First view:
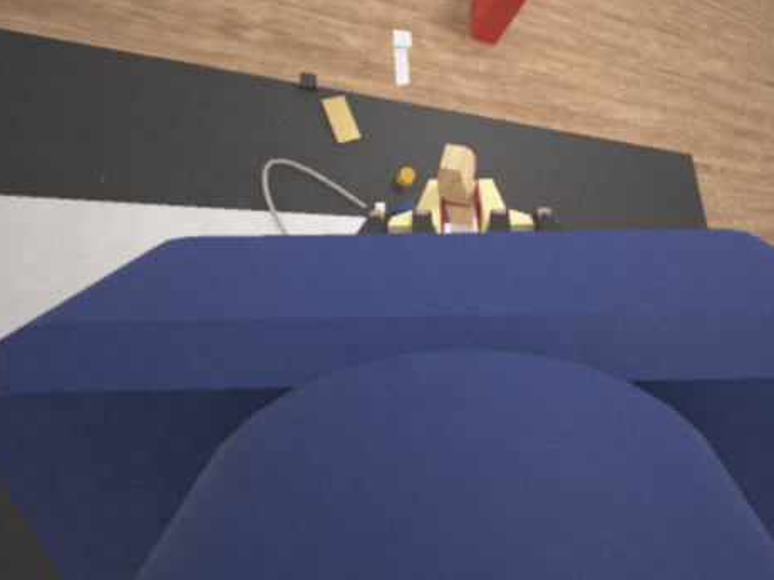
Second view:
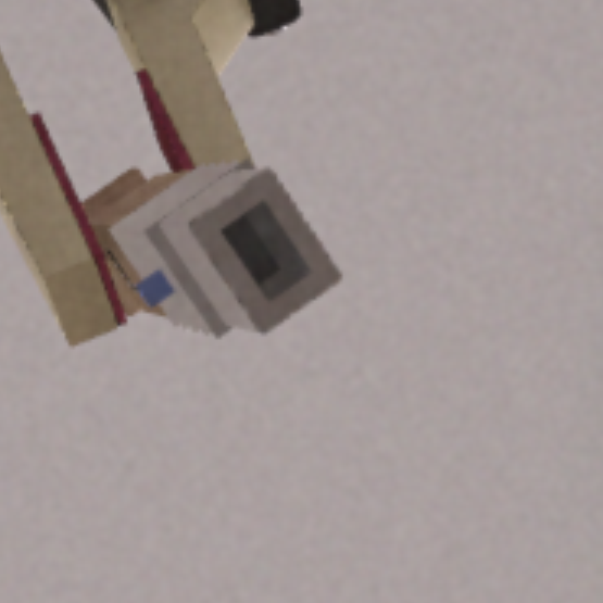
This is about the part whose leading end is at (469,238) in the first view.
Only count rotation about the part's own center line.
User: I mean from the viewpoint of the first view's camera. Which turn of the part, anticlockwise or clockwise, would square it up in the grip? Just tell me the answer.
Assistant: anticlockwise

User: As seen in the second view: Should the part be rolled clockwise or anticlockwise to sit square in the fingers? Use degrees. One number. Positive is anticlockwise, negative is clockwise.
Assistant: -13

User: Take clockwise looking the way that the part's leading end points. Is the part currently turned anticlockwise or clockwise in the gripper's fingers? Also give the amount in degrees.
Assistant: clockwise, 13°
